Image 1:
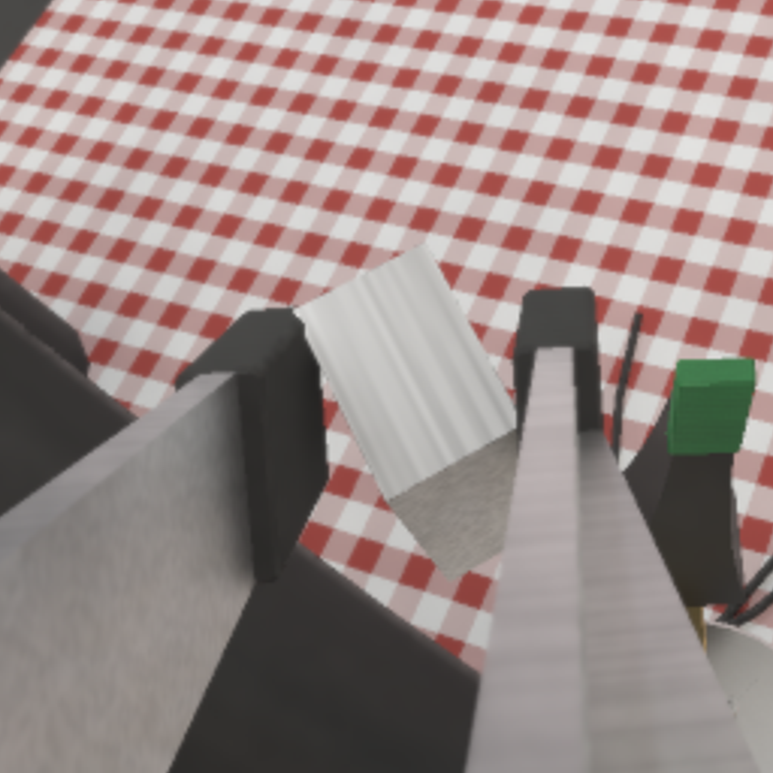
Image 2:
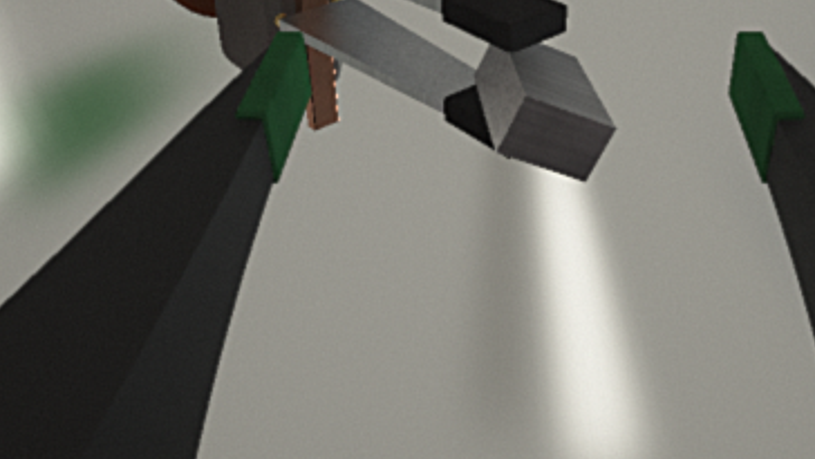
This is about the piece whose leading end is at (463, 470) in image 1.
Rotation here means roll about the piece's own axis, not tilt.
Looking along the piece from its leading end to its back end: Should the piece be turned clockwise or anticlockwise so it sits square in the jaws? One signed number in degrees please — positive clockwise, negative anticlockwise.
-25

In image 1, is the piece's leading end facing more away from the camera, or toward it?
away
